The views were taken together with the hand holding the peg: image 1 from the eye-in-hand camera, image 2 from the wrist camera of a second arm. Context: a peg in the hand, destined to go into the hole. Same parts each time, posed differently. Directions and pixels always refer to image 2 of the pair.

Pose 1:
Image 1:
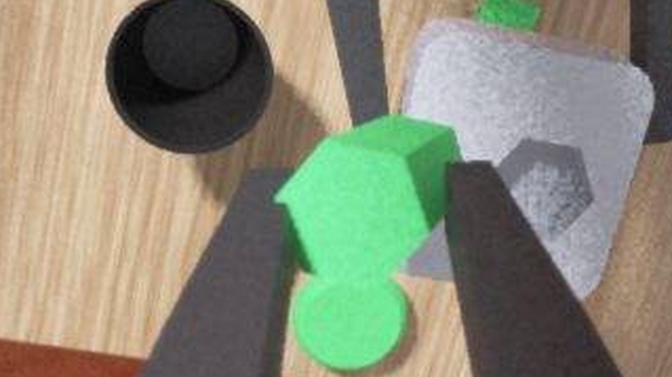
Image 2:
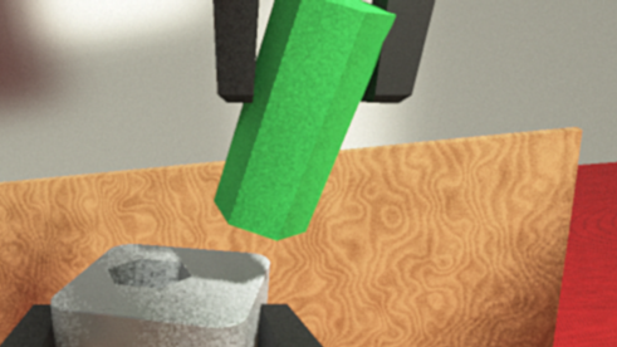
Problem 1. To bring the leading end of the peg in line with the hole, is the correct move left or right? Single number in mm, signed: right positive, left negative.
-28.7

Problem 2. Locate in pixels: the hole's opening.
[149, 272]

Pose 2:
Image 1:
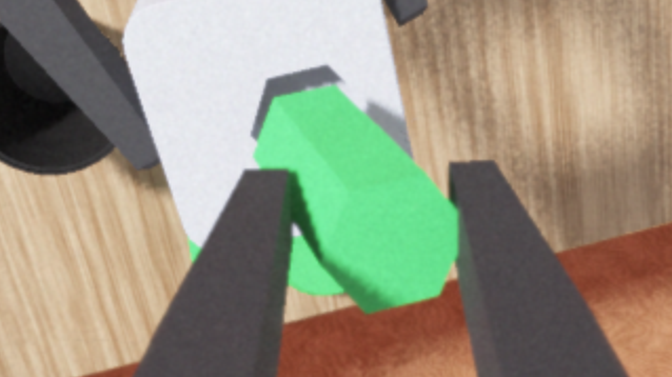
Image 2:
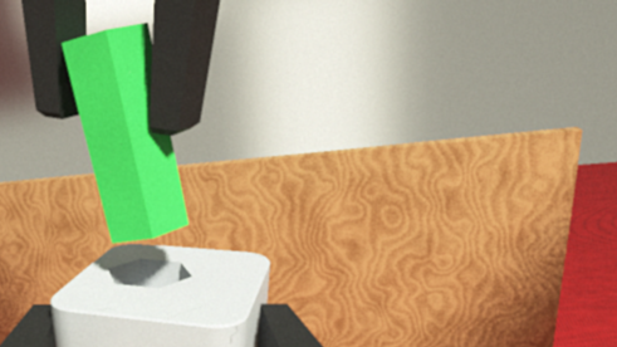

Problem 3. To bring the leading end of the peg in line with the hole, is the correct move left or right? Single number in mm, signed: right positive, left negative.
+0.1

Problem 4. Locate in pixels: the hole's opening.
[149, 272]

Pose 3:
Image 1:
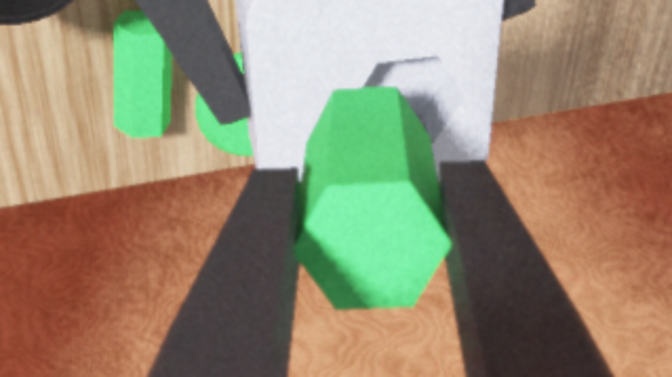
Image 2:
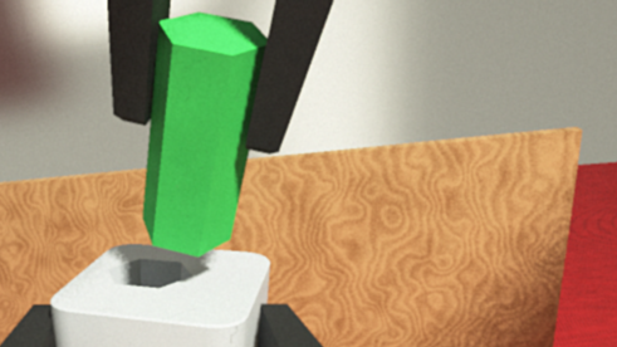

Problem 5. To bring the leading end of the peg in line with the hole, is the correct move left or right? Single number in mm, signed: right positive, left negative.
-10.1

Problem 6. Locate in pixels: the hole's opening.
[149, 272]

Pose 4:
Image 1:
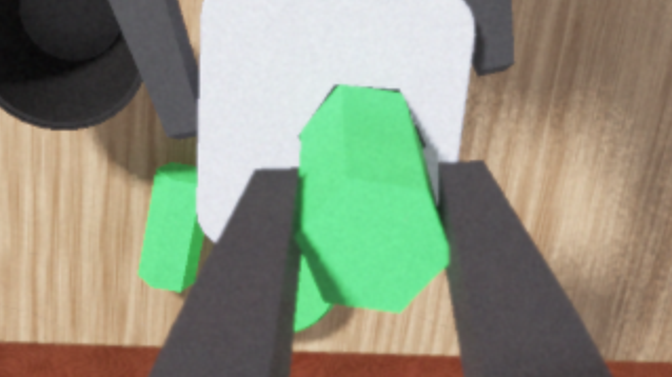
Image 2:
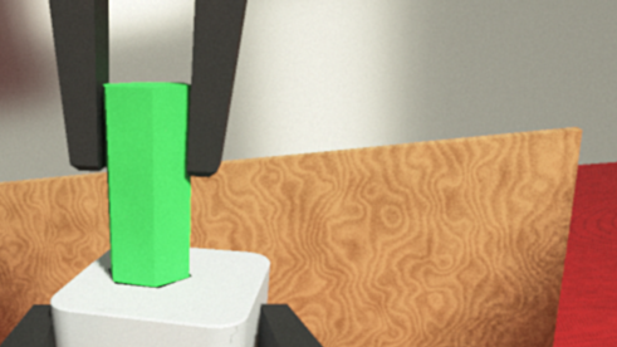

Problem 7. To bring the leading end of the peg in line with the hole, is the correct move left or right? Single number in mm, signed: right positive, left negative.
+0.1

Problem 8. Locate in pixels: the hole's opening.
[149, 272]

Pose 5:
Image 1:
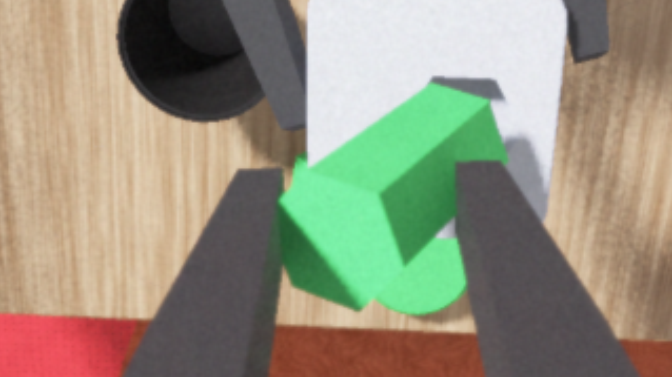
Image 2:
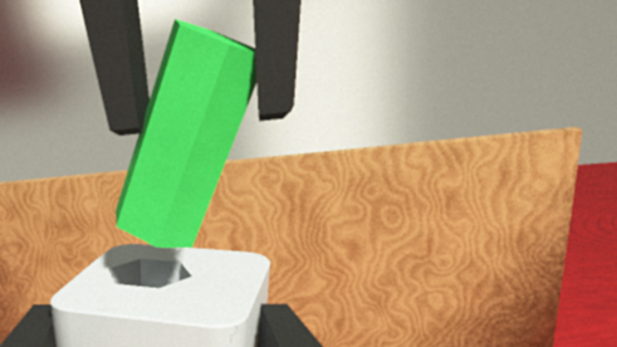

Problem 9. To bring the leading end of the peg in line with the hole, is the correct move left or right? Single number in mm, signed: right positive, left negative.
-1.3

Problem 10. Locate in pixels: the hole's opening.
[149, 272]
